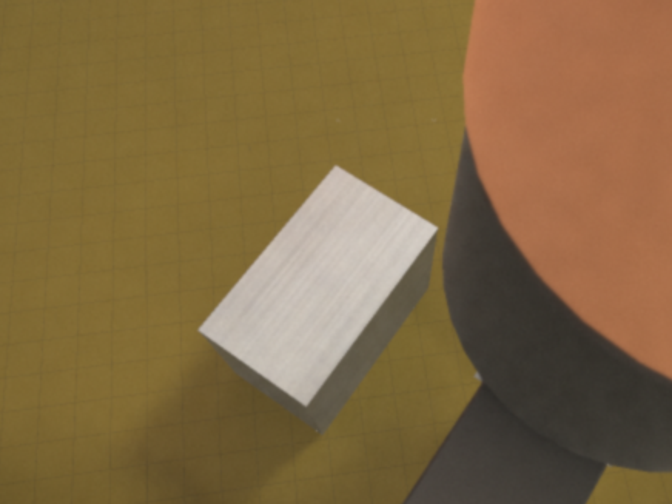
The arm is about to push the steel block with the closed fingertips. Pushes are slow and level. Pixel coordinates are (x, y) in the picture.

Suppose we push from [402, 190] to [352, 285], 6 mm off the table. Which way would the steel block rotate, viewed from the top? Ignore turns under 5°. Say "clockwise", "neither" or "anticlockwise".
neither

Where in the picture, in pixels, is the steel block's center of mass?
[329, 306]
